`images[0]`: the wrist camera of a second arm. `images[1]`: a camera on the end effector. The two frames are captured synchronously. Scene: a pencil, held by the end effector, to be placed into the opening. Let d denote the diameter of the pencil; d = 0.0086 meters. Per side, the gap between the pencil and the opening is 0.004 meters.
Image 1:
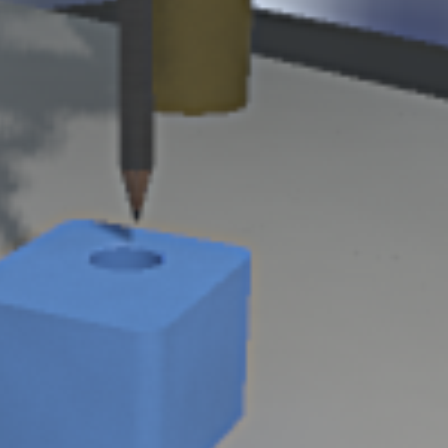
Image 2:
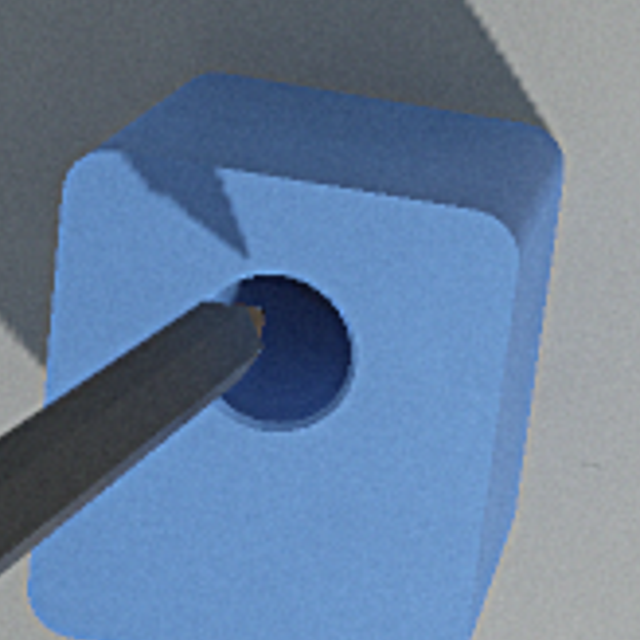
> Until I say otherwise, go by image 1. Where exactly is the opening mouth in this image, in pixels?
[125, 256]
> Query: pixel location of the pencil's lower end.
[136, 222]
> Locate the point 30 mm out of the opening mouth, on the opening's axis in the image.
[127, 127]
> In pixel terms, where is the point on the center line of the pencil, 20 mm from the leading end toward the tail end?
[136, 135]
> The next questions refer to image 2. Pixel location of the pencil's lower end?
[260, 311]
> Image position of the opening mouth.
[272, 351]
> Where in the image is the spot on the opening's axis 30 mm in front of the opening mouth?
[193, 453]
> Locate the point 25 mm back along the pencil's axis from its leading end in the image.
[177, 372]
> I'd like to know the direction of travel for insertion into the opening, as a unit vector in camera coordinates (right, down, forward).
[0.03, -0.24, 0.97]
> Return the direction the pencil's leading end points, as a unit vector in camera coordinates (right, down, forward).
[0.09, -0.16, 0.98]
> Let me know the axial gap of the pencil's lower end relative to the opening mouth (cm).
0.61
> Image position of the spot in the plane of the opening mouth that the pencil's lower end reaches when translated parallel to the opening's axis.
[274, 293]
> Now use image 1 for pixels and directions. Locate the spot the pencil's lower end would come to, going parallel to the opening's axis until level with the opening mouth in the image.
[136, 247]
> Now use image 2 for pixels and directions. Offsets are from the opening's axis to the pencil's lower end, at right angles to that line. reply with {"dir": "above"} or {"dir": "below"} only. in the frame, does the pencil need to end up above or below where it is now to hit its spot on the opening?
{"dir": "below"}
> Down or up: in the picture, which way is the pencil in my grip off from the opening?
up
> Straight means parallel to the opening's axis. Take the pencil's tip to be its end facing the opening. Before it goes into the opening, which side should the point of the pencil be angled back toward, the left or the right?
It should be angled back toward the left.
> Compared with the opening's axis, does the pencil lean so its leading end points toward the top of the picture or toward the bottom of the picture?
Down
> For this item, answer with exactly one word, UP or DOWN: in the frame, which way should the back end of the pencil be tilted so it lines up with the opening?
DOWN
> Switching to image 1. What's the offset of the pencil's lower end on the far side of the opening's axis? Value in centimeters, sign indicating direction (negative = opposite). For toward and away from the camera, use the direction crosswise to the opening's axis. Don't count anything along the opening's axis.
+0.59
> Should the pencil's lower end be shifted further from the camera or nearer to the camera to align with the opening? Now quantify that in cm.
0.59 cm nearer
